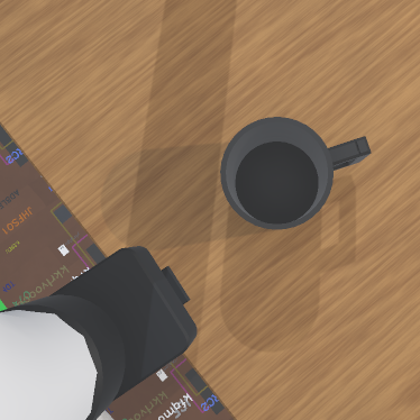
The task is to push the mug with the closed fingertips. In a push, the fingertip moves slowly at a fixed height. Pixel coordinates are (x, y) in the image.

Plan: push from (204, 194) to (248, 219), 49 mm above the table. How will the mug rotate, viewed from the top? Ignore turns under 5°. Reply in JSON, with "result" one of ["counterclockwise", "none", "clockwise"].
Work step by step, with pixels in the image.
In the image, it goes mostly right.
The center of mass is at (285, 176).
The push's line passes below the center of mass.
Pushing right, below the center of mass, turns it counterclockwise.
Answer: {"result": "counterclockwise"}
